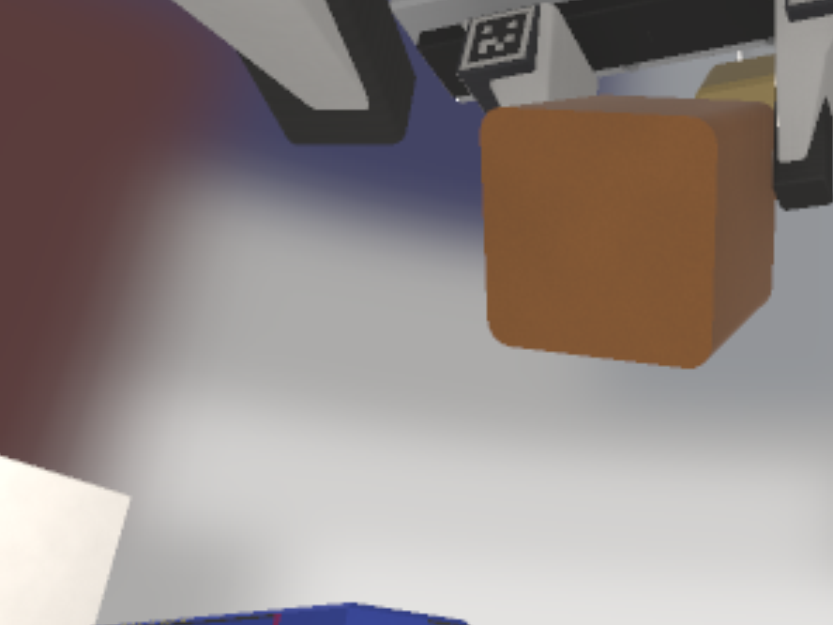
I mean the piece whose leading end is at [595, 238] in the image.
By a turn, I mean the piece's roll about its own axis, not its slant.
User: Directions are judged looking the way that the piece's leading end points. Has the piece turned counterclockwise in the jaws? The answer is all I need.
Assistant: Yes
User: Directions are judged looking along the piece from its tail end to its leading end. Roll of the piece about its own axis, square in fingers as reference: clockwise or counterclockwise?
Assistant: Counterclockwise
